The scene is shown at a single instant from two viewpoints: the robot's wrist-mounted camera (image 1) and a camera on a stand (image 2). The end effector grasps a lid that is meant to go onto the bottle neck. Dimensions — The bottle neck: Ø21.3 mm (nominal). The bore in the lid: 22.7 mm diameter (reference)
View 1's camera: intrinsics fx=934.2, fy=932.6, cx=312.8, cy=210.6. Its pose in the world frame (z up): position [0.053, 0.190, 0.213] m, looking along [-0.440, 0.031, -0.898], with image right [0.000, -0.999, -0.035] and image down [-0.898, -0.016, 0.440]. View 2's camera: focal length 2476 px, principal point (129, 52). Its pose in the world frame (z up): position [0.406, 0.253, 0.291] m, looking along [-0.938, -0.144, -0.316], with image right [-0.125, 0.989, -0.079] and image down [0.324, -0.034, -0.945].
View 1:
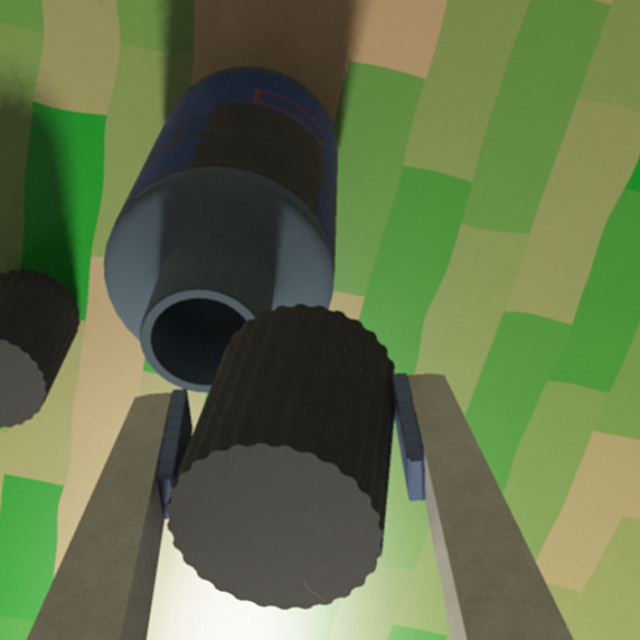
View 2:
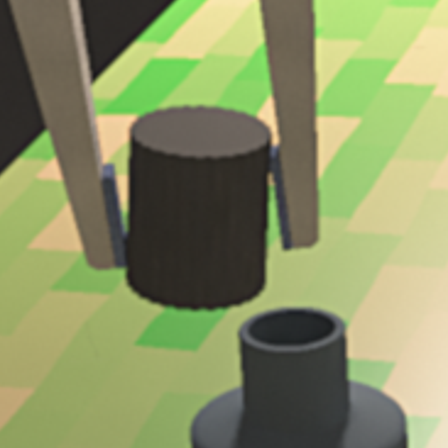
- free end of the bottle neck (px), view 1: (202, 342)
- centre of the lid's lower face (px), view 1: (308, 379)
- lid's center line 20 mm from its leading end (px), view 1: (288, 467)
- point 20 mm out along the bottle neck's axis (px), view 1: (183, 419)
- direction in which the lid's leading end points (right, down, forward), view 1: [0.13, -0.43, 0.89]
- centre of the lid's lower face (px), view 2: (195, 281)
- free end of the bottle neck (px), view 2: (291, 328)
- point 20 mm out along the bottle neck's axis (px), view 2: (285, 234)
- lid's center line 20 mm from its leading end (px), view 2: (198, 187)
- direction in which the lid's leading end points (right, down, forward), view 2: [-0.02, 0.94, 0.33]
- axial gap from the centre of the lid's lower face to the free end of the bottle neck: 11 mm
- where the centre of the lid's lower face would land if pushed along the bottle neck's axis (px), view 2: (199, 331)
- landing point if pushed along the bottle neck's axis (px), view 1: (311, 340)
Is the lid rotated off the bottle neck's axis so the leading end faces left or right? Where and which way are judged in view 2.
left
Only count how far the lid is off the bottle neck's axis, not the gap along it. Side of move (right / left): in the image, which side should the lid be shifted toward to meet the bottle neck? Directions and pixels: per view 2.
Right
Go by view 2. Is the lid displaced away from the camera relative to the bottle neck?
Yes
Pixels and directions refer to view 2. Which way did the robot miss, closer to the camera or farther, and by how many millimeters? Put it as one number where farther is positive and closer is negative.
+1 mm
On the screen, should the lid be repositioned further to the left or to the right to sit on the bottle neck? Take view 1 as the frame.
It should be repositioned further to the left.
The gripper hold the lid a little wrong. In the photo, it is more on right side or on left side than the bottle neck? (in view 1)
Right side
